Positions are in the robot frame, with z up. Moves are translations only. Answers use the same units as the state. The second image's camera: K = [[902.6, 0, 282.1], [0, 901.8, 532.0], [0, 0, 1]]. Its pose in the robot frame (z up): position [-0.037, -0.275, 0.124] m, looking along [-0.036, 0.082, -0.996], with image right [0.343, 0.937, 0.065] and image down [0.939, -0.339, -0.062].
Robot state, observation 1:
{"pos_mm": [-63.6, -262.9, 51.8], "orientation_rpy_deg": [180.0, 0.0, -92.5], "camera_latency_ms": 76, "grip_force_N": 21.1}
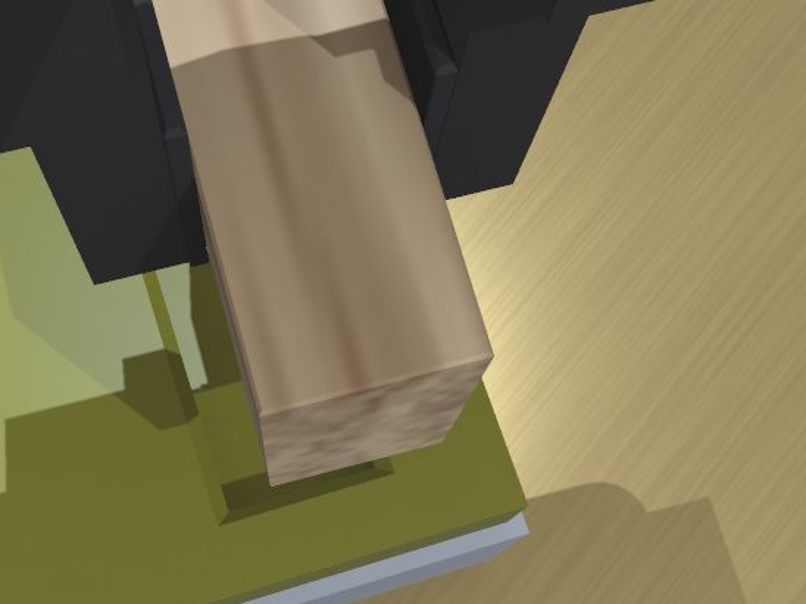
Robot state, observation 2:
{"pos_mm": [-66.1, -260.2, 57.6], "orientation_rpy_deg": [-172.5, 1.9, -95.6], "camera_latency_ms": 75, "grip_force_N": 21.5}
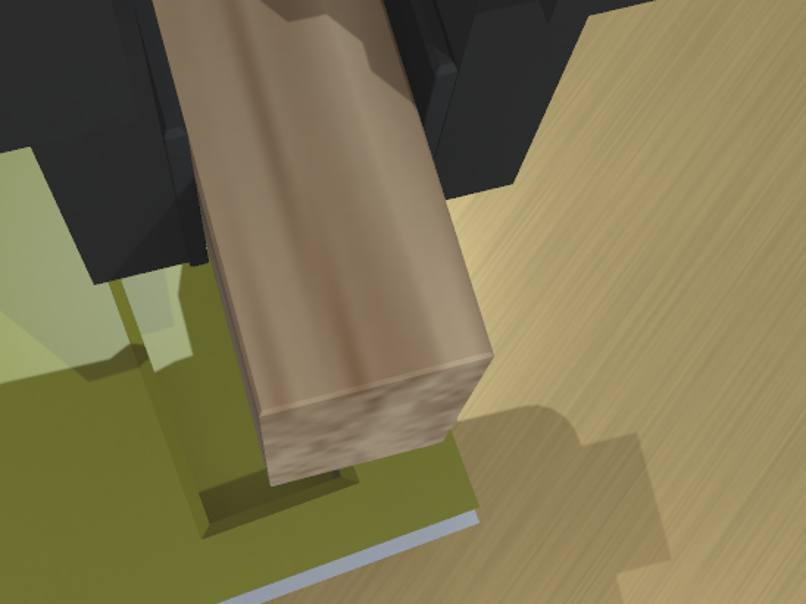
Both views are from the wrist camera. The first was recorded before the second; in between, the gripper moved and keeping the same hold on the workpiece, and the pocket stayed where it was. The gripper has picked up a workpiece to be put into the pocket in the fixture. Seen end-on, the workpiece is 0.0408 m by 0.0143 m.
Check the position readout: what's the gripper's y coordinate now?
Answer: -260.2

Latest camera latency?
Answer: 75 ms

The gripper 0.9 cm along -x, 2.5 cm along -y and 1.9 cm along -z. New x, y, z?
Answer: [-75.1, -285.2, 38.6]

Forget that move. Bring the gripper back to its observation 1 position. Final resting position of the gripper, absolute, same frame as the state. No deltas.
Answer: [-63.6, -262.9, 51.8]
